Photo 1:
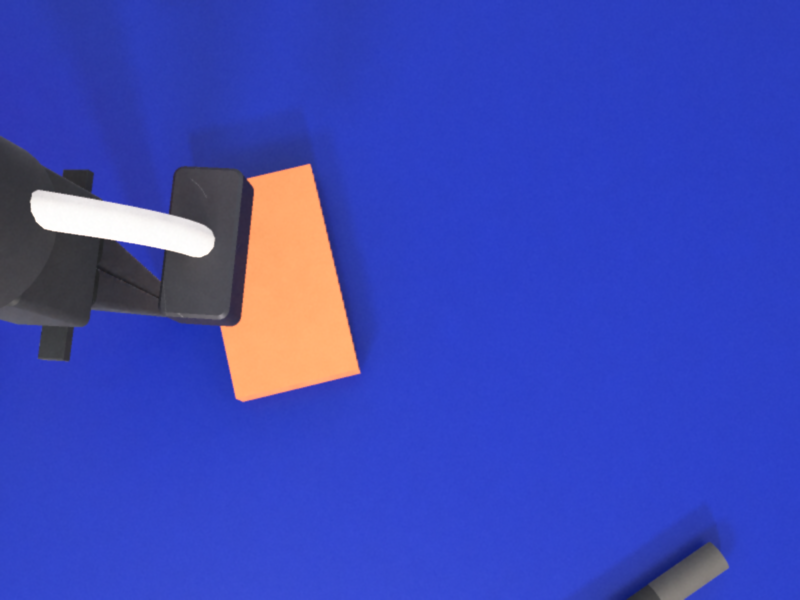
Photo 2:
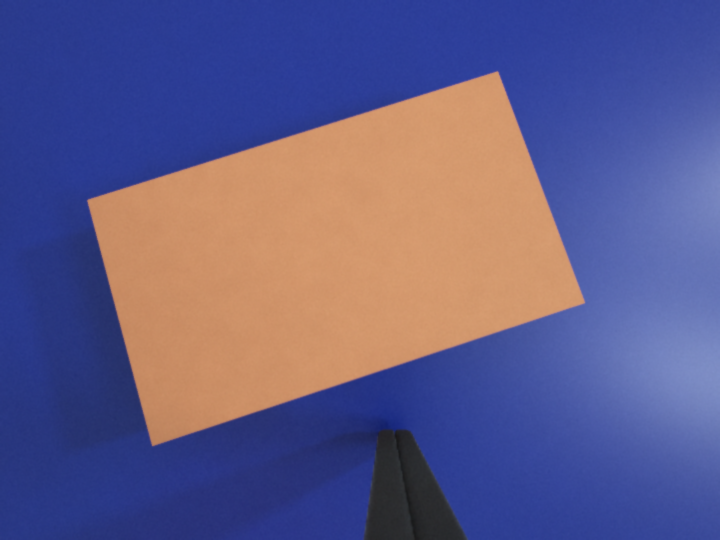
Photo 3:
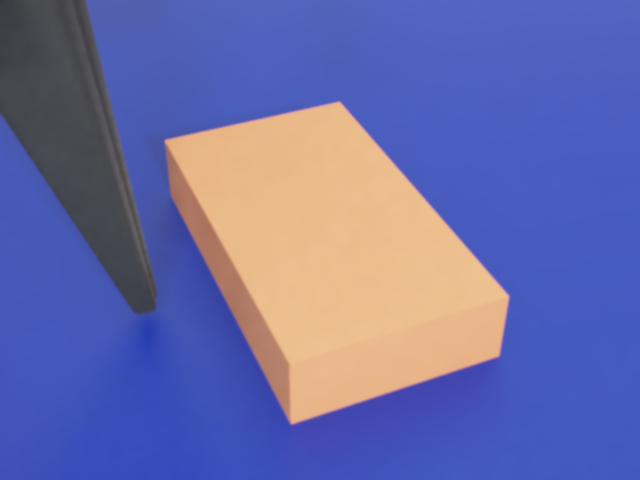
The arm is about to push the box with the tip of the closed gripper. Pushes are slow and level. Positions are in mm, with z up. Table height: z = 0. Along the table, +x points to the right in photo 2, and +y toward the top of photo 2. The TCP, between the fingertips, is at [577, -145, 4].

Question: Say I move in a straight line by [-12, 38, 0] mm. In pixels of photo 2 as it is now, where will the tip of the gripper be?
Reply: [354, 312]

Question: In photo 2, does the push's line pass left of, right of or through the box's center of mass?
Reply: Through it

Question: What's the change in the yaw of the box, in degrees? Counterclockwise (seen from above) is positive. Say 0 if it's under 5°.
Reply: 0
